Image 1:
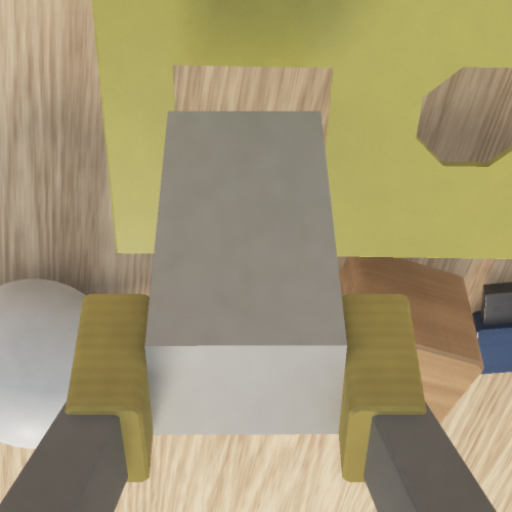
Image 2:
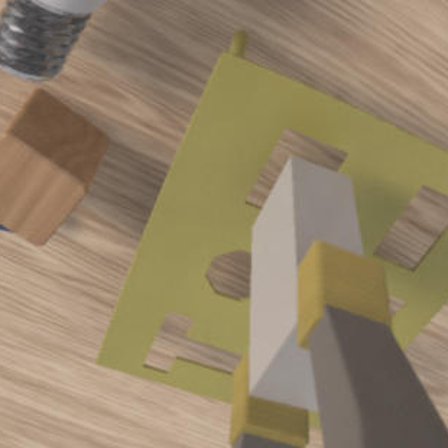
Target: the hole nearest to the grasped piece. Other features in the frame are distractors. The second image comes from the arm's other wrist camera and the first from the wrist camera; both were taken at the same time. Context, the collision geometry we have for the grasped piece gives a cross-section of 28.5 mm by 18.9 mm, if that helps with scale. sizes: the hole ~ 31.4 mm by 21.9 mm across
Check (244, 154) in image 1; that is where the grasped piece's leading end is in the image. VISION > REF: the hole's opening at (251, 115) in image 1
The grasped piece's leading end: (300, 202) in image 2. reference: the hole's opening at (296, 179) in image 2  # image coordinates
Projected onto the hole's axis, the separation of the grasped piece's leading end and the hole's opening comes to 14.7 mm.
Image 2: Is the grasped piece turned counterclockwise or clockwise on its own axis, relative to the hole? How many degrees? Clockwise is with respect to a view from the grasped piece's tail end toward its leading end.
1.2° counterclockwise

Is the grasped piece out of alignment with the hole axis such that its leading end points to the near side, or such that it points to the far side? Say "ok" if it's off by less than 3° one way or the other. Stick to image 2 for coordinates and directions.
ok

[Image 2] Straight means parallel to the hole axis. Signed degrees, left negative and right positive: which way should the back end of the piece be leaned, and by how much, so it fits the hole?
-1.9°

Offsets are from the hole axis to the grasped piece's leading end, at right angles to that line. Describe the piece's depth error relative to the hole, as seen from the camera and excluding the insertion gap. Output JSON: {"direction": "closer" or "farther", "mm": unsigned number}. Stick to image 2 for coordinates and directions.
{"direction": "closer", "mm": 1.1}
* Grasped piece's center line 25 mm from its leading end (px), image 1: (244, 233)
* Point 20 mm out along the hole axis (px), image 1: (252, 174)
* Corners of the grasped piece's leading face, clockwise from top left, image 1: (167, 111), (320, 110), (315, 195), (173, 195)
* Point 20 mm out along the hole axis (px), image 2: (296, 216)
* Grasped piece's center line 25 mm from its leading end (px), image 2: (303, 258)
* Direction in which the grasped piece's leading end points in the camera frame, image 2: [-0.04, -0.75, 0.65]
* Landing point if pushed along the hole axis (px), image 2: (299, 176)
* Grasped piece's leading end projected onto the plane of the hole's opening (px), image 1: (244, 112)

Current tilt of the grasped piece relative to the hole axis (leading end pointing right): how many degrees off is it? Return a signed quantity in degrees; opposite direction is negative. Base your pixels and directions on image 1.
-0.2
